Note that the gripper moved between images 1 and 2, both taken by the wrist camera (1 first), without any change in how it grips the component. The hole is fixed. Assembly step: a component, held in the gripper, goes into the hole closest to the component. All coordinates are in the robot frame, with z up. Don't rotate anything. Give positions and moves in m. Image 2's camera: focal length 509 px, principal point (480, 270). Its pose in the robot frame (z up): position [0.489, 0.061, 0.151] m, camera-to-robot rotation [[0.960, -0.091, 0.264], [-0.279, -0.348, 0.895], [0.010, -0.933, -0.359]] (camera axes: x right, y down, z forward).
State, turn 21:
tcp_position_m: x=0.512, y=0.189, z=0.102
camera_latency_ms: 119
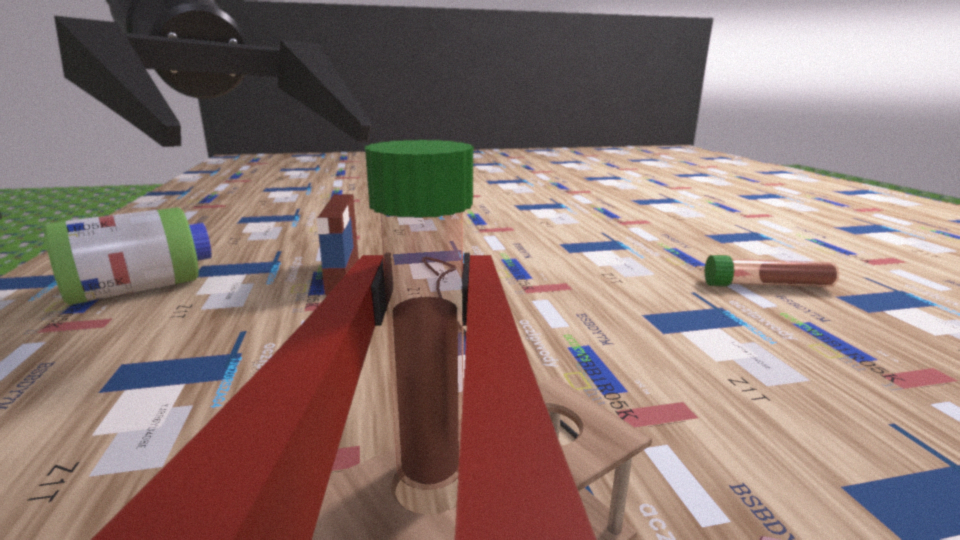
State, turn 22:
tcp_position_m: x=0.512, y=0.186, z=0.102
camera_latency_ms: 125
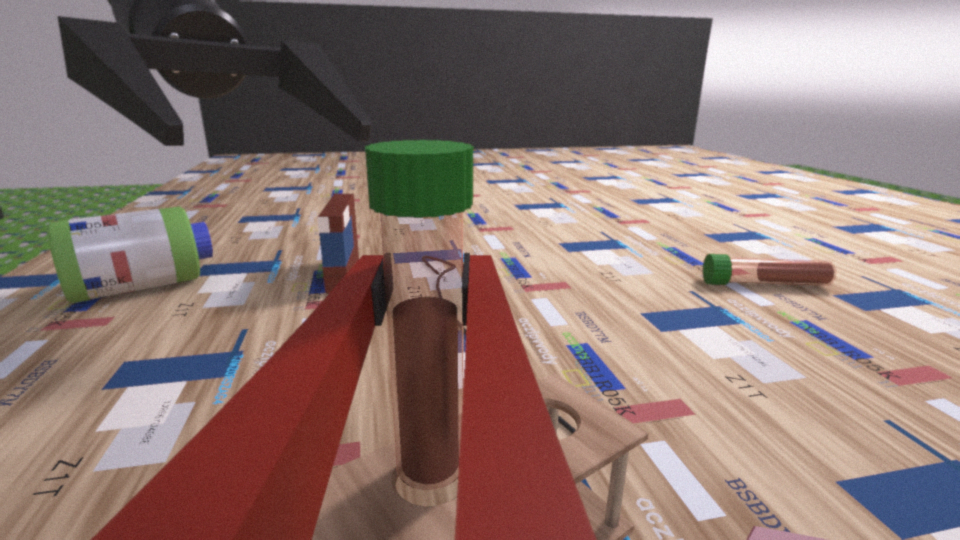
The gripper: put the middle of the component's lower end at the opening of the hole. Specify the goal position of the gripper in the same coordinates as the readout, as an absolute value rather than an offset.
x=0.512, y=0.186, z=0.099
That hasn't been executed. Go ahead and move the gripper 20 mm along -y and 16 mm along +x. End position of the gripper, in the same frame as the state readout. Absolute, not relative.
x=0.528, y=0.166, z=0.102
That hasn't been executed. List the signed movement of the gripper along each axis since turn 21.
x=0.000, y=-0.003, z=0.000
